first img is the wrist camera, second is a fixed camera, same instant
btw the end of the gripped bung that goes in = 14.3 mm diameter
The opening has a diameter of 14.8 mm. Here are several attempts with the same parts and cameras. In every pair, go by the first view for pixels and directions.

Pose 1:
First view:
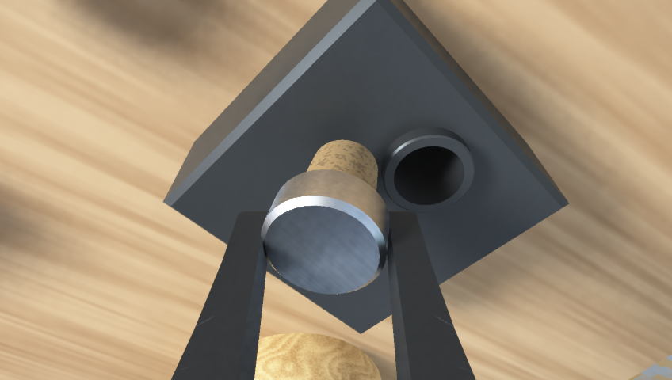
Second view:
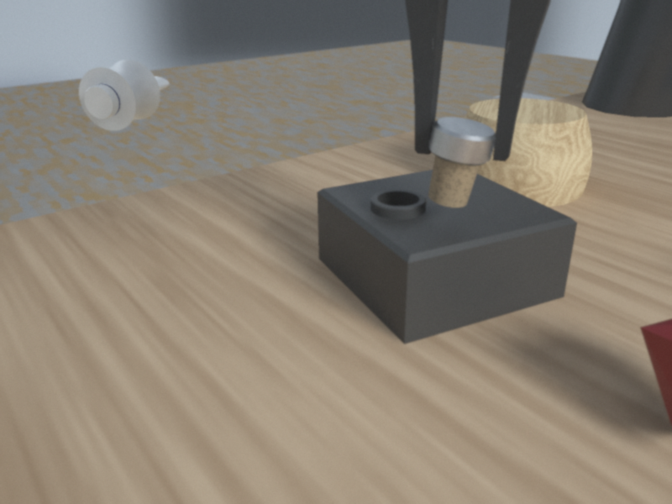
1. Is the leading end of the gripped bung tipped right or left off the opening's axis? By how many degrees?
9° right
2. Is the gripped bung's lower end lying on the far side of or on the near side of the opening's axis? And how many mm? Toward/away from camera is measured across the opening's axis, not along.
7.7 mm to the near side
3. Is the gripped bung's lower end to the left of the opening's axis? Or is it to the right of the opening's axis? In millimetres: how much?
16.5 mm left
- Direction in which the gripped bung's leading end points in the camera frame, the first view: [0.16, -0.55, 0.82]

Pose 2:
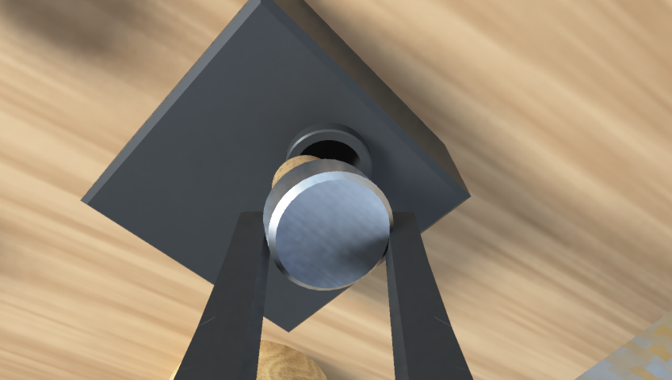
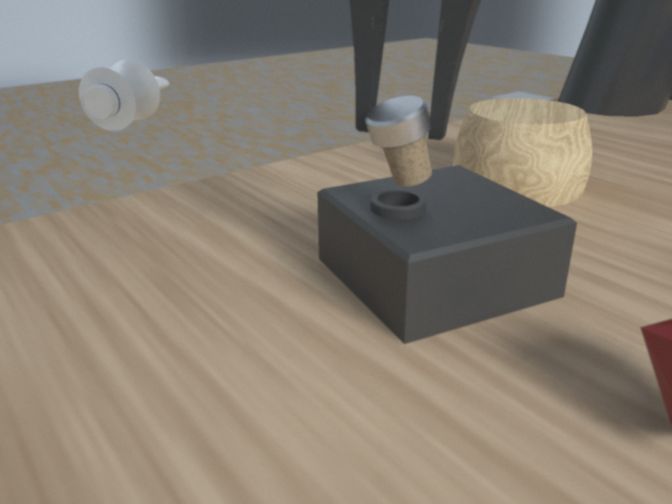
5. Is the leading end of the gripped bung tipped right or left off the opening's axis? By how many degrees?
12° left
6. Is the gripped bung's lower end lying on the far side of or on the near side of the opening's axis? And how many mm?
1.3 mm to the near side
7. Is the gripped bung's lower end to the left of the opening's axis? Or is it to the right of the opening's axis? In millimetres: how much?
5.1 mm left
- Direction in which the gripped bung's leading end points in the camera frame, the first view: [-0.25, -0.31, 0.92]

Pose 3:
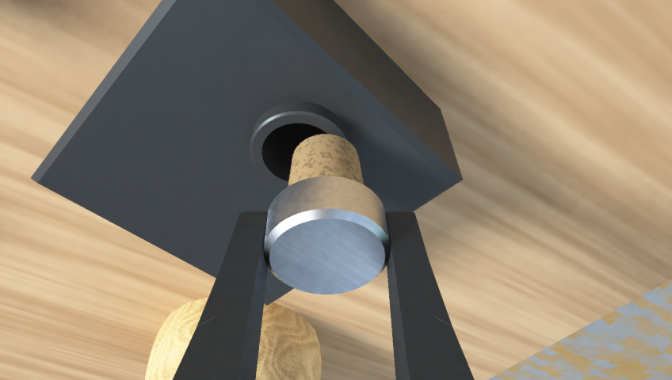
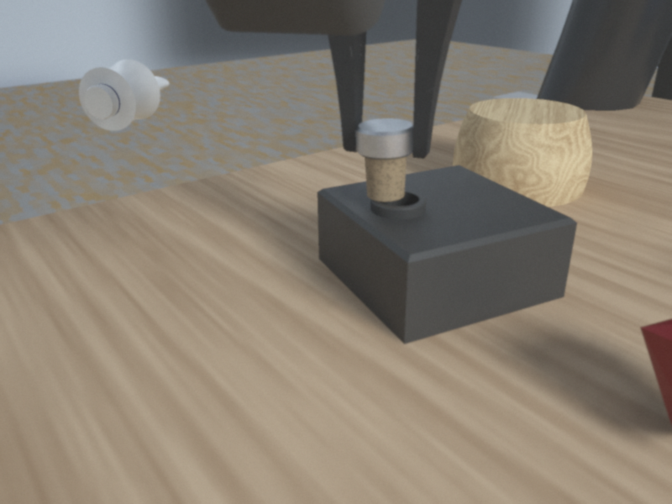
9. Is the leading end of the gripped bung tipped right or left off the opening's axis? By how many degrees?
2° left
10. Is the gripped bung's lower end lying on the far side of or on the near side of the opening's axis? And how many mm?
1.0 mm to the far side
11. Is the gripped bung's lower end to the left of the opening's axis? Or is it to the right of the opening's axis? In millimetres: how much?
5.1 mm right
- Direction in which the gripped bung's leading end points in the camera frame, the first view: [-0.03, -0.66, 0.75]

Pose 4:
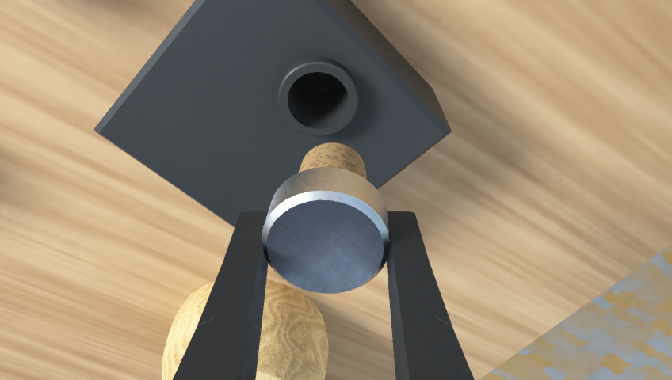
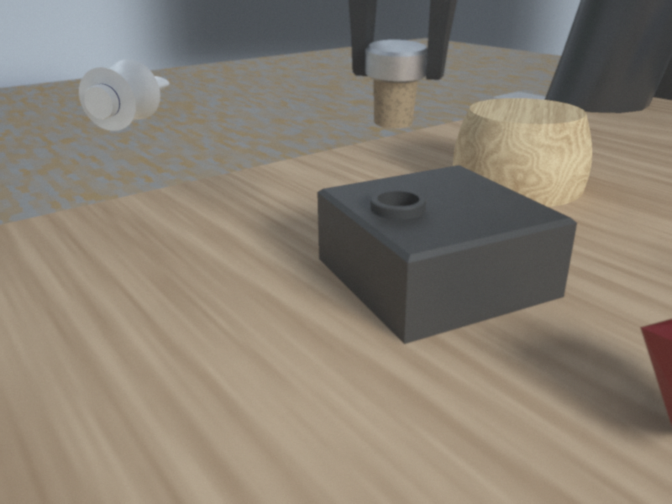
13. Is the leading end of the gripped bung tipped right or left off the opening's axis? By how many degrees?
3° right
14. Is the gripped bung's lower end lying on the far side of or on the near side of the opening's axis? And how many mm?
3.7 mm to the far side
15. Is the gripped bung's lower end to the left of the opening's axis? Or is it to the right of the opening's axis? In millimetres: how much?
3.9 mm right
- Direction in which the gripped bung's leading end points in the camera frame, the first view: [0.04, -0.51, 0.86]
